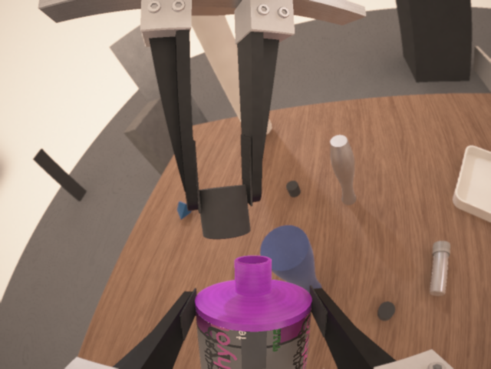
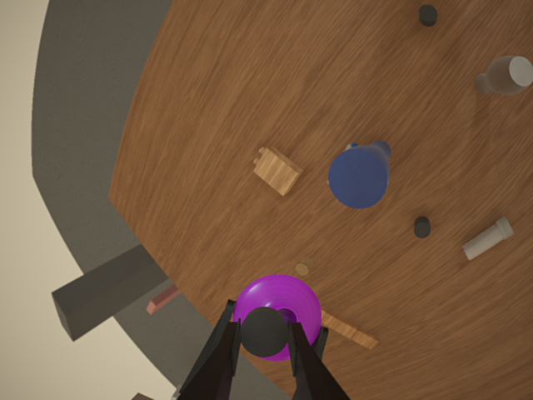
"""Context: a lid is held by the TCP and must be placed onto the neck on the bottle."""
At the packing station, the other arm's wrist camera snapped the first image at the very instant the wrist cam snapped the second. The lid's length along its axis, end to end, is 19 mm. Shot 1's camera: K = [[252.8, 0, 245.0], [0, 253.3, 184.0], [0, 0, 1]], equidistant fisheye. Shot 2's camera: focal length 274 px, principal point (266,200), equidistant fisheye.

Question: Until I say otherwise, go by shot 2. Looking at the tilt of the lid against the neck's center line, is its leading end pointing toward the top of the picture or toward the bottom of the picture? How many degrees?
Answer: up, 3°
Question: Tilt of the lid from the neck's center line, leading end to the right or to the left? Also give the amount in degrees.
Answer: right, 6°
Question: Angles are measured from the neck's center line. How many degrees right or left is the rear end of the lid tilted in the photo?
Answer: 6° left.
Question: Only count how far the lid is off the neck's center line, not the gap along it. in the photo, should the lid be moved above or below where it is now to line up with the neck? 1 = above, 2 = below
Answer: 1
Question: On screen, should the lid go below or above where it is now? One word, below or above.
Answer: above
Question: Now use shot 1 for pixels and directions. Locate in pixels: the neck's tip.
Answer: (253,259)
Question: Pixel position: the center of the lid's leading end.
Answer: (226,233)
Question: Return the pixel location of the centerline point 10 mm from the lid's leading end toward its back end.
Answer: (224,209)
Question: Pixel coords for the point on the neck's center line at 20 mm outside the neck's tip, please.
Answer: (252,214)
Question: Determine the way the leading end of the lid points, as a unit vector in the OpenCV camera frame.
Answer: [0.11, 0.99, 0.03]
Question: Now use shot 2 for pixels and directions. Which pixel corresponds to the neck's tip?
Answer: (284,320)
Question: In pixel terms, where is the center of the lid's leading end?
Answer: (264,326)
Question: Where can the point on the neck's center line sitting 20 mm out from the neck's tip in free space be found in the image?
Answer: (292,324)
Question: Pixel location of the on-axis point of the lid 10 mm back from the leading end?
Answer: (264,330)
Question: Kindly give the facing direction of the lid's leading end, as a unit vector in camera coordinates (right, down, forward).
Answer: [-0.01, 0.30, 0.95]
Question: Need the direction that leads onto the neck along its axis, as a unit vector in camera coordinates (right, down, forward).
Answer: [-0.12, 0.34, 0.93]
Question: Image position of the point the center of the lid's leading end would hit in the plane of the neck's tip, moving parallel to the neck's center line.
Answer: (261,324)
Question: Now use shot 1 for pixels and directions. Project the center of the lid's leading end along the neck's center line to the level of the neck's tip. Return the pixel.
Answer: (227,262)
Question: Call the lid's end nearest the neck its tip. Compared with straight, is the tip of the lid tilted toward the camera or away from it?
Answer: The tip is tilted 4° away from the camera.
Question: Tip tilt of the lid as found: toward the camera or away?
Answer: As found, the tip is tilted 4° away from the camera.
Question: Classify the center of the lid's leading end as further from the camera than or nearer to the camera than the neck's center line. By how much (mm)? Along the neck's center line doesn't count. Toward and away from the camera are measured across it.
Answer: nearer, 4.6 mm
